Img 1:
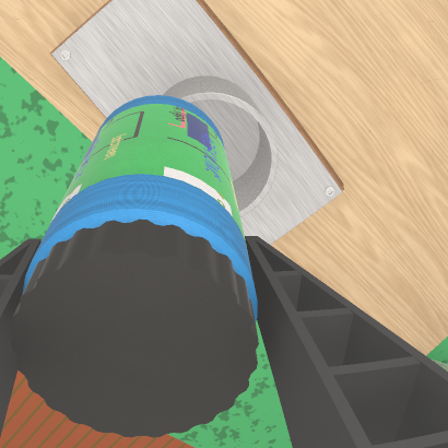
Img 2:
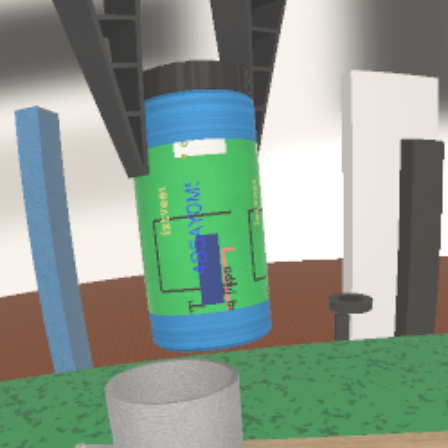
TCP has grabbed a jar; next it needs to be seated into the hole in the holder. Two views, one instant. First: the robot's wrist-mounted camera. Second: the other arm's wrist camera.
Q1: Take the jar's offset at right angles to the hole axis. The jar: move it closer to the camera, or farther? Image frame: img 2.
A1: Closer
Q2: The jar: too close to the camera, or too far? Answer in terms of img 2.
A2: Too far
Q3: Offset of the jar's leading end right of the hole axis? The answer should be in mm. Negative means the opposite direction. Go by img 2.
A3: 19
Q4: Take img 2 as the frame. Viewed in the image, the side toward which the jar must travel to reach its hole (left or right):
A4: Left
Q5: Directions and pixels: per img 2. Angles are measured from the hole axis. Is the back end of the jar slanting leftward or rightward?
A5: It slants leftward.
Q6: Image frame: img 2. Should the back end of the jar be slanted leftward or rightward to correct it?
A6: It should be slanted rightward.
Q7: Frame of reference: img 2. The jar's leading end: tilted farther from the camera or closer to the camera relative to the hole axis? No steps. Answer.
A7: closer
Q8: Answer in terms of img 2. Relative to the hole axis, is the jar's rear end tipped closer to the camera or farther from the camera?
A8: farther
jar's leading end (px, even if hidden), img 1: [158, 158]
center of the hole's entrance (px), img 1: [209, 161]
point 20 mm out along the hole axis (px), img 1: [211, 177]
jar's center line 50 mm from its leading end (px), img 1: [151, 216]
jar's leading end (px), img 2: [212, 336]
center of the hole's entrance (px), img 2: [171, 378]
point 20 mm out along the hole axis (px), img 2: [166, 333]
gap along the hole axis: 15 mm
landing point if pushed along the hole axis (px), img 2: [215, 369]
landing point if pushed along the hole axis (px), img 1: [160, 148]
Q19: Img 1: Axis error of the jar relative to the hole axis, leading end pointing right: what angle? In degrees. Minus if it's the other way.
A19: -1
